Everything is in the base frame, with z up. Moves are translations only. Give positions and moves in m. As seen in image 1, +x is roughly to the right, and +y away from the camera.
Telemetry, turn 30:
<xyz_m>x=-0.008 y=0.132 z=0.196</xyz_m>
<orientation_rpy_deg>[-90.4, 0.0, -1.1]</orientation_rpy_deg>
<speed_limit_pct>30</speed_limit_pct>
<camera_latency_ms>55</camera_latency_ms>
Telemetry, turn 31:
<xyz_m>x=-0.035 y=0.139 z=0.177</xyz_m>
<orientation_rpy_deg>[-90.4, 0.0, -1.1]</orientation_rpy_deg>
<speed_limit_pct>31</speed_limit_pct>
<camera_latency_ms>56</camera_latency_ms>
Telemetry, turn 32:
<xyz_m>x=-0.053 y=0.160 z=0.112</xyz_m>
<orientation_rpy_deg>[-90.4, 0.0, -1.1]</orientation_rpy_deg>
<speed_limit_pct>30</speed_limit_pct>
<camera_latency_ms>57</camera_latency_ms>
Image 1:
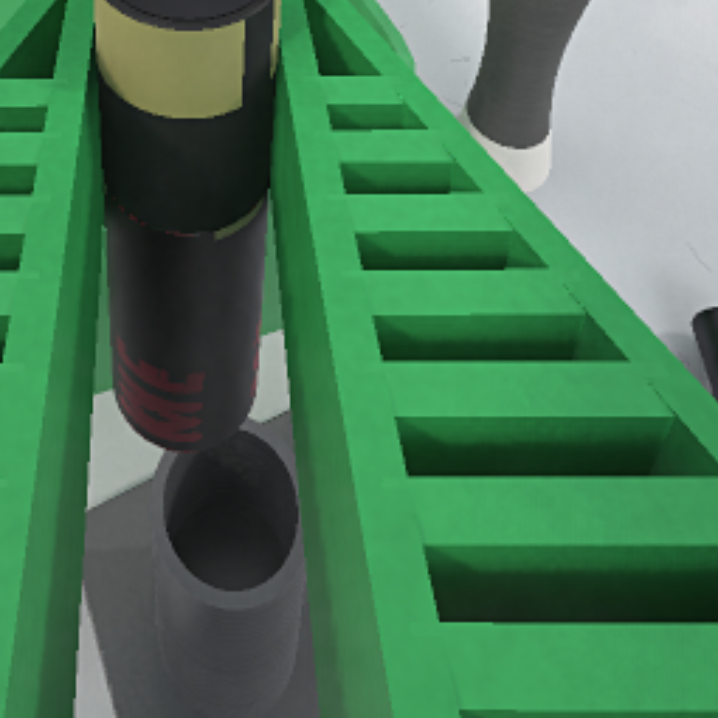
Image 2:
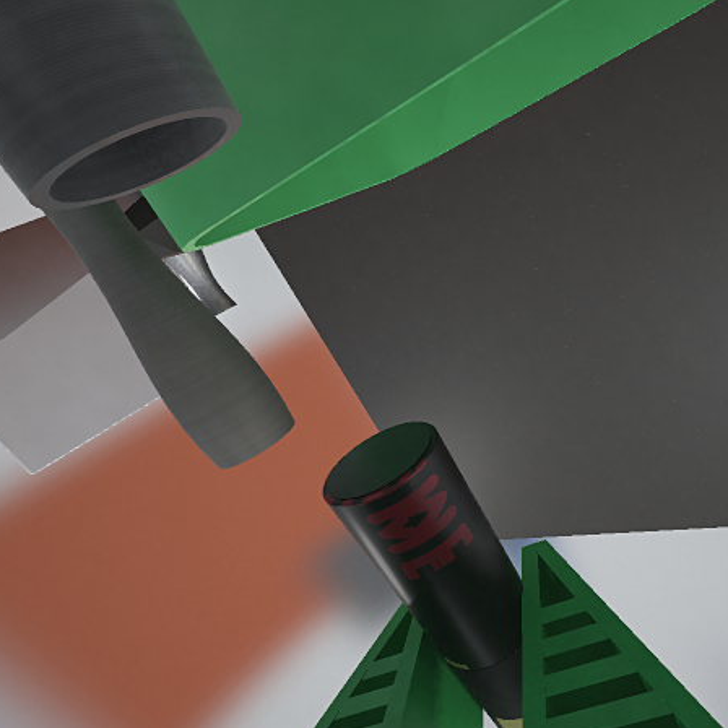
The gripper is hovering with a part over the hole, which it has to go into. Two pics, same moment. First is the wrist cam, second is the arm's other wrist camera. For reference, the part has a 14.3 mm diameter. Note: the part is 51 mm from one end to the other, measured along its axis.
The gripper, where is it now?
x=-0.053 y=0.160 z=0.112

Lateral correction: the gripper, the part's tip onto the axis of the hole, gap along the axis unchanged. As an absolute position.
x=-0.048 y=0.163 z=0.112

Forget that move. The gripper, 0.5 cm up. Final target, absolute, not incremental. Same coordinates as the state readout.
x=-0.053 y=0.160 z=0.117
